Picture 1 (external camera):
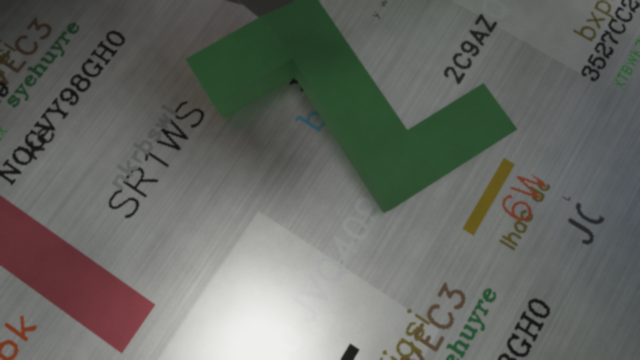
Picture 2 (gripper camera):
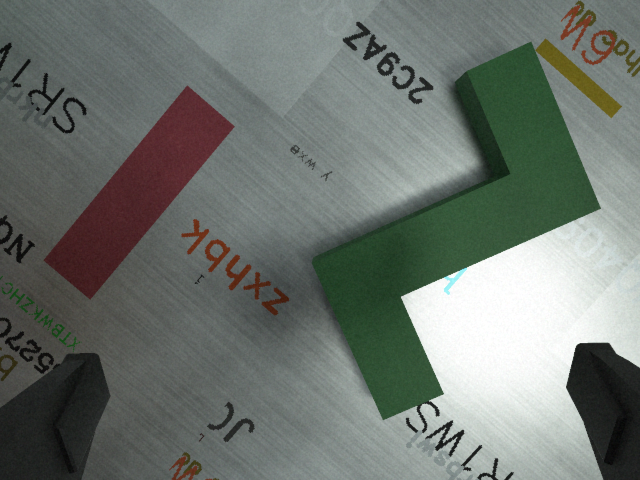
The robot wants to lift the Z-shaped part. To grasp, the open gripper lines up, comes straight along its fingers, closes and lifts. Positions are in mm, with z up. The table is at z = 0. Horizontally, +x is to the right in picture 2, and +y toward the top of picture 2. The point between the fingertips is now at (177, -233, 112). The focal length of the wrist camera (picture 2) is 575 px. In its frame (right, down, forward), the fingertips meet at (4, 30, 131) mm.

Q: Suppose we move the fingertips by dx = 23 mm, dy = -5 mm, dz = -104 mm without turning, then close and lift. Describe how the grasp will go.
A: It's held firmly, and lifts cleanly.

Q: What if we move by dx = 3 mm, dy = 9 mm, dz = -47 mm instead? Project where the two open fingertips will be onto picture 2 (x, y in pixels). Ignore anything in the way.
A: (174, 299) and (518, 291)
